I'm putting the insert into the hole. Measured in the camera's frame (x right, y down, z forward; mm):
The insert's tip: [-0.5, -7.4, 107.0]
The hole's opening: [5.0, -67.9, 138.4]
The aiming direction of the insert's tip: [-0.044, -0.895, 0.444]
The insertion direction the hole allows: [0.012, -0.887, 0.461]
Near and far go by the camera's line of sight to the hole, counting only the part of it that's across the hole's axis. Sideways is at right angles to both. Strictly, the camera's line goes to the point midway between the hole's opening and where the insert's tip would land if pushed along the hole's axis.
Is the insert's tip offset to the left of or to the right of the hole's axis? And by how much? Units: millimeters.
left, 5 mm
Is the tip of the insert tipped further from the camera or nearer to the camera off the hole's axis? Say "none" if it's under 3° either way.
none
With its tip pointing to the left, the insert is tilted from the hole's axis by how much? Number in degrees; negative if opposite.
3
